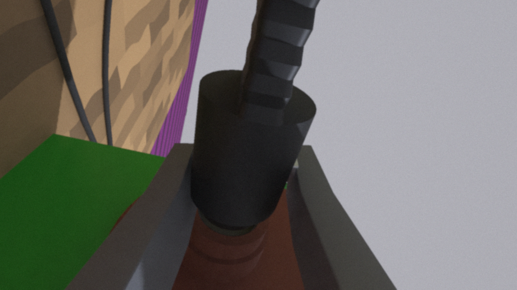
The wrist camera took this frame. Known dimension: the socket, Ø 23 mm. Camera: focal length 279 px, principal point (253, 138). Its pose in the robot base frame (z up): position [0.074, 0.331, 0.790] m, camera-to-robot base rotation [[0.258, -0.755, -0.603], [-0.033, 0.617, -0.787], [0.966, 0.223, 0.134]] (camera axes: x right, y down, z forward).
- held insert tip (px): (230, 205)
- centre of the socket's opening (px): (229, 209)
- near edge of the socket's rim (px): (222, 232)
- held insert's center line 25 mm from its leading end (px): (246, 145)
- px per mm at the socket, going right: 2.6
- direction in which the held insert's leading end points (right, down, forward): [-0.22, 0.82, 0.53]
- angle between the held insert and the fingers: 89.4°

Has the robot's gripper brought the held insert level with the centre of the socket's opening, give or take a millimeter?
no
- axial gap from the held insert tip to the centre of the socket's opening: 12.9 mm
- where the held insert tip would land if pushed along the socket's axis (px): (223, 230)
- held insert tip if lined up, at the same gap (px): (237, 185)

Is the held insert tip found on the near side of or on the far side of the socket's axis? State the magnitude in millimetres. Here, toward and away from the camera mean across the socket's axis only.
near side, 10.5 mm

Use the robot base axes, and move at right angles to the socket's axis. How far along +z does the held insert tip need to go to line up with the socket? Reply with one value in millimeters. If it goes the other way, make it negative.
1.6

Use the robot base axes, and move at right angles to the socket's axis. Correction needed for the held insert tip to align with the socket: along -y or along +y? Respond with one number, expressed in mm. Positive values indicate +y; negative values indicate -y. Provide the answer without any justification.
-10.3

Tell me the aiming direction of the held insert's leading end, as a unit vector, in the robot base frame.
[-0.99, 0.10, 0.04]

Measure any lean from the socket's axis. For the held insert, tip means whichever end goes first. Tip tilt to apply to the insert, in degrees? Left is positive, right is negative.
+2.5°

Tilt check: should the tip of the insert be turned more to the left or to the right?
left

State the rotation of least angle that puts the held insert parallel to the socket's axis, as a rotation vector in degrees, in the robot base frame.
[0, -2, 0]
